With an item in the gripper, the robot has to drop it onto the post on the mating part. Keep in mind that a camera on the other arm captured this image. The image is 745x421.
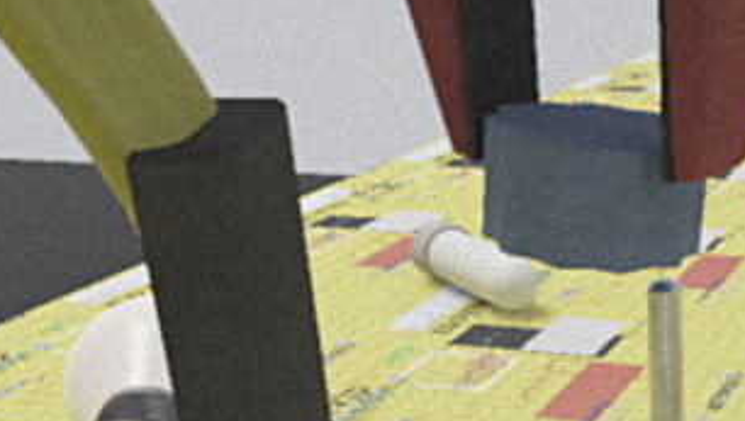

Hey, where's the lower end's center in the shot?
(591, 239)
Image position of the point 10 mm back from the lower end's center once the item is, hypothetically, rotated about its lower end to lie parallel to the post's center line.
(588, 174)
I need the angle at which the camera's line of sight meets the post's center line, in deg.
74
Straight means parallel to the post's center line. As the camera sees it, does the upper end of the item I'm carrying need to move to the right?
No
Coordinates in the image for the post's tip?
(664, 280)
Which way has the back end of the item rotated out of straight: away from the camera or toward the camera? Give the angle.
Toward the camera, 2°
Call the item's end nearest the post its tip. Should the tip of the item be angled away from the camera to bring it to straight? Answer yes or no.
no
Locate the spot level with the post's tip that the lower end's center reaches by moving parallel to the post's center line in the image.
(593, 281)
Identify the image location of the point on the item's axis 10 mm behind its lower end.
(596, 175)
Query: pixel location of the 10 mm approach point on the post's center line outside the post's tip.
(662, 216)
